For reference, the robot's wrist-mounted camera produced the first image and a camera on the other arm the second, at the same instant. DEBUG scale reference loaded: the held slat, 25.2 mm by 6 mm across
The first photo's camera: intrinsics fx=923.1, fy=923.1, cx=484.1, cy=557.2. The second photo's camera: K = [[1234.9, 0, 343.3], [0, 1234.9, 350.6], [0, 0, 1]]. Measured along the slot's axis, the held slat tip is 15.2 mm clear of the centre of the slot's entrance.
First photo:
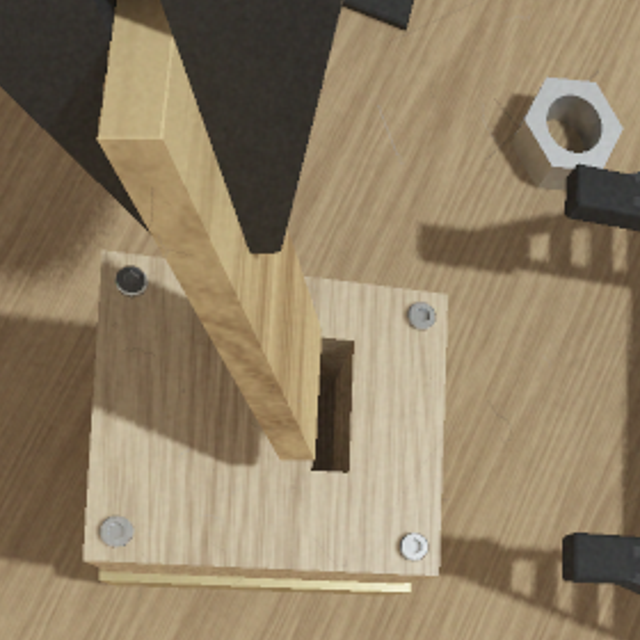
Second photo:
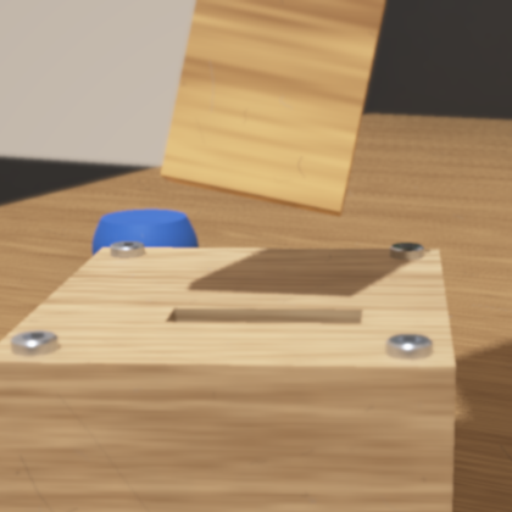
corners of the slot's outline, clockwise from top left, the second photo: (174, 308), (362, 309), (361, 323), (164, 322)
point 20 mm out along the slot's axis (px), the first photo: (346, 378)
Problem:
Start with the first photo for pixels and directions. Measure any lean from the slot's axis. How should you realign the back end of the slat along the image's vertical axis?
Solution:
Tilt it down
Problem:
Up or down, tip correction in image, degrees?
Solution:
Up 12°
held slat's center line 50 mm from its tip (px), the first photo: (225, 218)
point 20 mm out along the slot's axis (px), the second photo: (262, 170)
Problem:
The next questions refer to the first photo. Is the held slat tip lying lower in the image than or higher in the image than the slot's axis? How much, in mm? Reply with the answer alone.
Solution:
lower, 2.1 mm
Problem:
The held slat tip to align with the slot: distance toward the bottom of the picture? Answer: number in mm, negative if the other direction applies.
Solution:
-2.1
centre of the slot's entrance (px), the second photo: (265, 315)
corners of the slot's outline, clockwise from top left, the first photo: (316, 336), (354, 340), (349, 473), (311, 470)
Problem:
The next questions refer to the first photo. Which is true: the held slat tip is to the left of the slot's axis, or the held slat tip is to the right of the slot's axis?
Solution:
left
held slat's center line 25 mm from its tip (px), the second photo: (288, 20)
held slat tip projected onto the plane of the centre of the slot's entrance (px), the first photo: (295, 413)
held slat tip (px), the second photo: (252, 196)
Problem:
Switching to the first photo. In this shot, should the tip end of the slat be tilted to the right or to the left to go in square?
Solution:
It should be tilted to the left.
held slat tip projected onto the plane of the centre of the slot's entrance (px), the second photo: (254, 302)
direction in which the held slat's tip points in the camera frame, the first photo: [0.00, 0.27, 0.96]
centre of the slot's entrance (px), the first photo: (333, 404)
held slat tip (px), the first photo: (301, 394)
